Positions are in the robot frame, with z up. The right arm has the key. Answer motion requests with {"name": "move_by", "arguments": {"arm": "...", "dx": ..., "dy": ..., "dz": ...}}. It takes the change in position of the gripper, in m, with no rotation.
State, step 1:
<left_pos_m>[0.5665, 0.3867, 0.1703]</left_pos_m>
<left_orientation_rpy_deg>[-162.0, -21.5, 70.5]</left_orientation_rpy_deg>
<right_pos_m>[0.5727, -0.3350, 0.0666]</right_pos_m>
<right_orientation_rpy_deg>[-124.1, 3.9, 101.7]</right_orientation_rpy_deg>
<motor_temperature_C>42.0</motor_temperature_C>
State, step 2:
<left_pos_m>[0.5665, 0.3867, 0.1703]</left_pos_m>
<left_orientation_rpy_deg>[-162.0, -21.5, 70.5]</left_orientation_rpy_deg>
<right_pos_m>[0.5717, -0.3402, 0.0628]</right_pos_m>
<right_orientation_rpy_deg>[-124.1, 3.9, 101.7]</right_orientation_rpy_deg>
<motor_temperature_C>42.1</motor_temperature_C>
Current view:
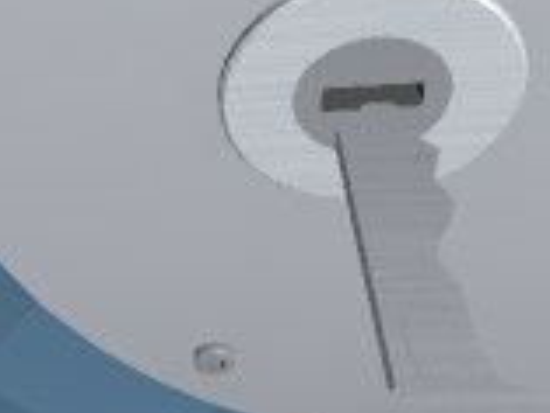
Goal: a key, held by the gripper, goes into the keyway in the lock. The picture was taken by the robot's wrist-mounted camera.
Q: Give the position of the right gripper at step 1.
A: [0.5727, -0.3350, 0.0666]

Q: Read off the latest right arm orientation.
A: [-124.1, 3.9, 101.7]

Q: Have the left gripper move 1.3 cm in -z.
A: {"name": "move_by", "arguments": {"arm": "left", "dx": 0.0000, "dy": 0.0000, "dz": -0.0130}}
